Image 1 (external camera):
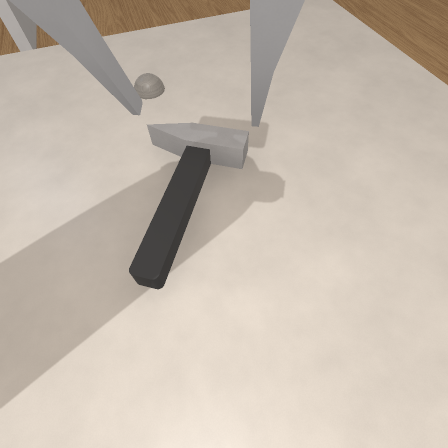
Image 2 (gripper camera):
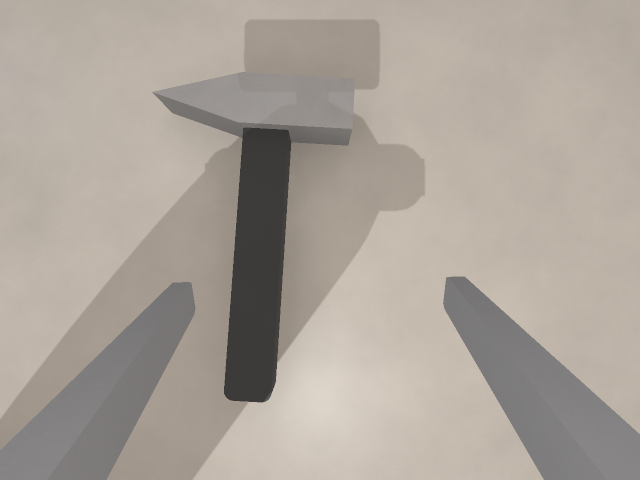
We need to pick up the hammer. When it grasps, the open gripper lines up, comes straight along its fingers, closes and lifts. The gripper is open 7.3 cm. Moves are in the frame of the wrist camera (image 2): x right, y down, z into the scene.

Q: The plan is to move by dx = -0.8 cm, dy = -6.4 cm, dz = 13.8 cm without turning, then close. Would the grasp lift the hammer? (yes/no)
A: no

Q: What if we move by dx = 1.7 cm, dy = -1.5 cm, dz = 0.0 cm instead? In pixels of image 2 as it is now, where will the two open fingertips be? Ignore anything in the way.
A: [252, 244] and [503, 239]

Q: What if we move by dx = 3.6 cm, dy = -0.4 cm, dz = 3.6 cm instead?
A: [318, 272] and [506, 268]

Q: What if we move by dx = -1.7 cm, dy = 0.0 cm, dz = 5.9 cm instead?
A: [199, 276] and [362, 272]

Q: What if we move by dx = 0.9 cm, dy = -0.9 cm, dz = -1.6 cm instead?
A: [207, 269] and [500, 263]

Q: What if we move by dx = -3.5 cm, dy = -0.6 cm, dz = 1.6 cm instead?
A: [106, 270] and [324, 266]

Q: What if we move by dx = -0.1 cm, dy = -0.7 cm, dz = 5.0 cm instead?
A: [230, 261] and [402, 258]

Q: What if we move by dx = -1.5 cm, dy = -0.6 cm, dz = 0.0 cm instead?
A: [142, 276] and [392, 271]
